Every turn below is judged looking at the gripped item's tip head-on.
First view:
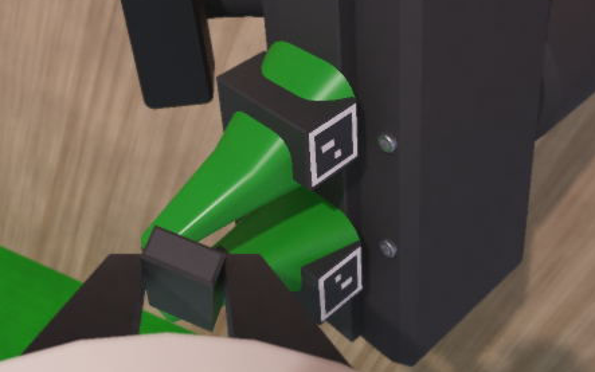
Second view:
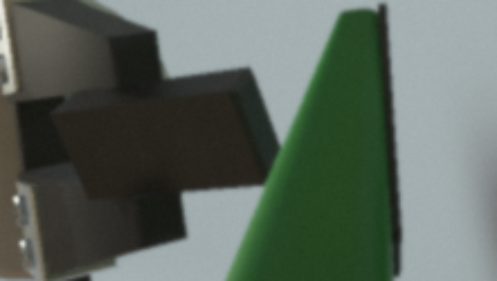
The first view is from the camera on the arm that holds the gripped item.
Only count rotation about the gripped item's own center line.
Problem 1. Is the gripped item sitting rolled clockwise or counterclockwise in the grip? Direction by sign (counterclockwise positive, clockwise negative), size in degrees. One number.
22
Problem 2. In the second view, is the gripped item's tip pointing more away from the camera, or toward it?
toward
